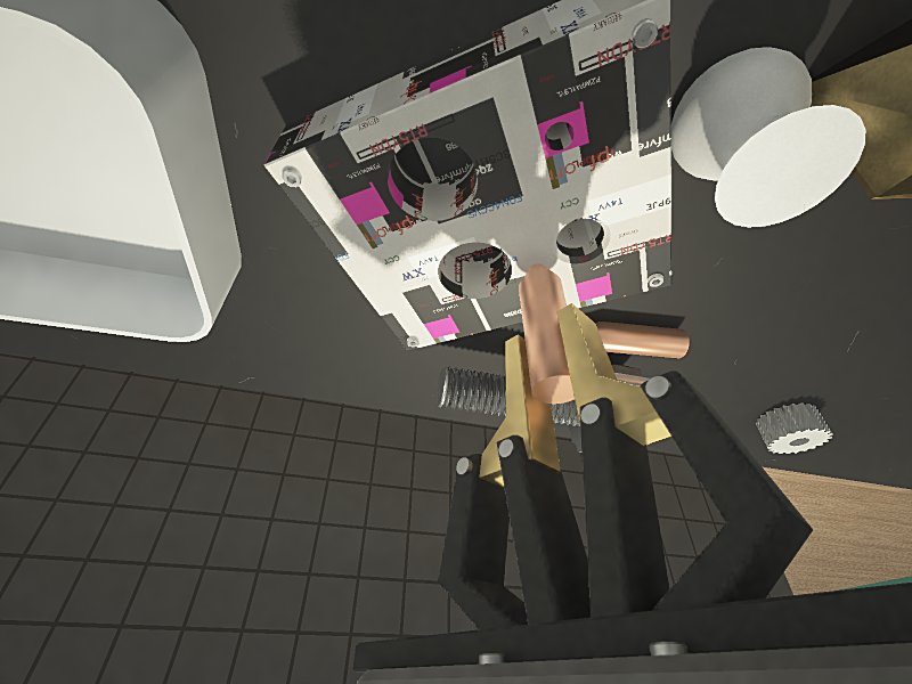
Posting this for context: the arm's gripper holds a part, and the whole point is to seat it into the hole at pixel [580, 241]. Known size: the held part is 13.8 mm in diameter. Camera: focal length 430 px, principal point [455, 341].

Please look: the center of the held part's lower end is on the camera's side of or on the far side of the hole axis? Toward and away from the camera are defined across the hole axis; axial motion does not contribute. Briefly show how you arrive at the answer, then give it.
Leading end at [537, 269], hole at [580, 241]
Gap along the axis ≈ 0.2 mm
Pushed straight in, it lands at [537, 269]
Its miss has a component of 15.4 px away from the camera
Scale that way ≈ 2.33 px/mm
Offset = 15.4 / 2.33 = 6.6 mm
So: Far side
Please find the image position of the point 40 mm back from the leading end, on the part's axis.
[553, 365]
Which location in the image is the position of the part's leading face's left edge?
[529, 271]
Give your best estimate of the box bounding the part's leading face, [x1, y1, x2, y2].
[529, 263, 544, 275]
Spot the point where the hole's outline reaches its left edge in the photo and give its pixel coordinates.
[557, 248]
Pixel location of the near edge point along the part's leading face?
[535, 264]
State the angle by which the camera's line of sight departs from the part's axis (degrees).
42 degrees
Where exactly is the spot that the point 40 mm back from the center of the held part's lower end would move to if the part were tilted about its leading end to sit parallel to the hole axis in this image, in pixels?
[553, 365]
